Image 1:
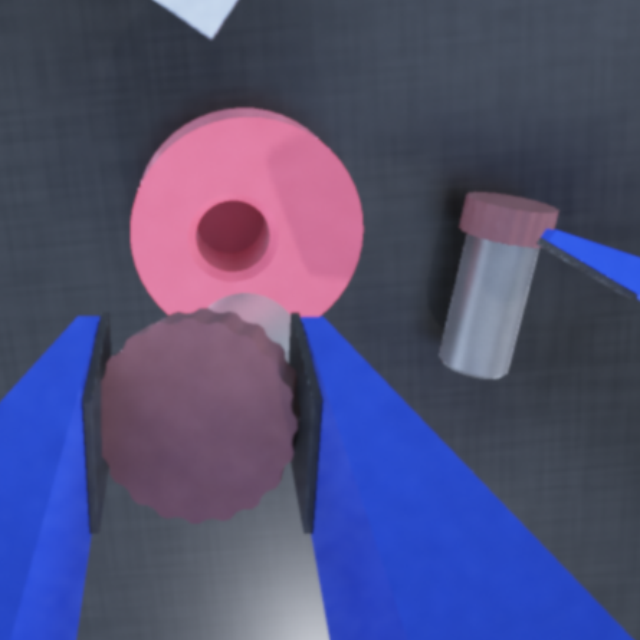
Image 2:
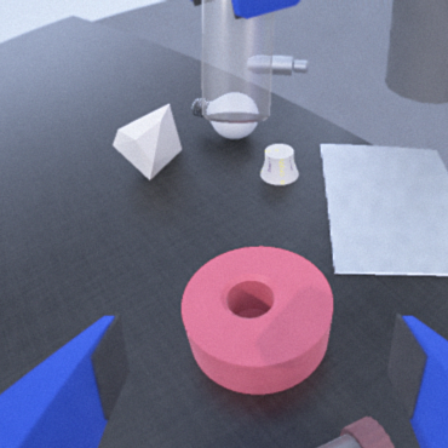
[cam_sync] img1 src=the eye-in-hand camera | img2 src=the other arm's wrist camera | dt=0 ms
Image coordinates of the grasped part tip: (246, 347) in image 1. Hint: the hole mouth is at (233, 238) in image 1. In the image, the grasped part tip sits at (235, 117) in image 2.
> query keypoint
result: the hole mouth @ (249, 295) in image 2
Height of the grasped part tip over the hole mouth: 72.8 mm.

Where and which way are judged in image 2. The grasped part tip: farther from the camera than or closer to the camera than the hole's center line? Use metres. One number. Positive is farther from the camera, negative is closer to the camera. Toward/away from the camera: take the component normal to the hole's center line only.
+0.0014

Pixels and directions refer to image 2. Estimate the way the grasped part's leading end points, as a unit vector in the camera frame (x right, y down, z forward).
[-0.03, 0.82, 0.57]

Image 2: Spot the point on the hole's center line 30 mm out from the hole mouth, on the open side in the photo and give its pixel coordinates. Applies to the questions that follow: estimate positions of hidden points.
(245, 237)

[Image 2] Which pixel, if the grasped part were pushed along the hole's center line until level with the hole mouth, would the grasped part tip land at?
(250, 292)

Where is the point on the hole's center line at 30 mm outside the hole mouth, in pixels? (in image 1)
(239, 274)

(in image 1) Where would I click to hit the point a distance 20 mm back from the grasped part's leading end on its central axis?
(228, 372)

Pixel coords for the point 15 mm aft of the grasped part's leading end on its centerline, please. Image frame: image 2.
(237, 62)

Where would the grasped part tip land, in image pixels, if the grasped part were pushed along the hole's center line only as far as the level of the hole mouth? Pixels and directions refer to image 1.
(228, 235)

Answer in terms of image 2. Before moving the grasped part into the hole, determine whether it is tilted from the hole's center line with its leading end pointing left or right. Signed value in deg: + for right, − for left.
-5

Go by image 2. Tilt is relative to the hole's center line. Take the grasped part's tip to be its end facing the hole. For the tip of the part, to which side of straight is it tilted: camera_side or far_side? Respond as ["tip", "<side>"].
["tip", "camera_side"]

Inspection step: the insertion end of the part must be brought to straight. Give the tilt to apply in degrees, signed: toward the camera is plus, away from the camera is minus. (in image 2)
-15°
